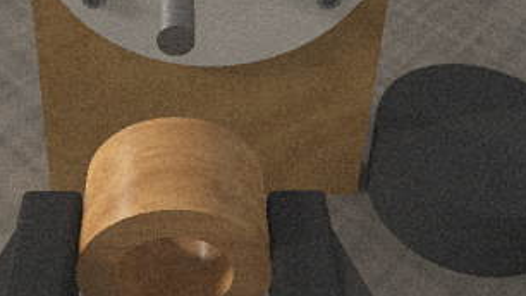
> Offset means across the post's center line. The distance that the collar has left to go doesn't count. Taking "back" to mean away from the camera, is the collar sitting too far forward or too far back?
too far back
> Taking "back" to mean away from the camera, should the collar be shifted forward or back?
forward
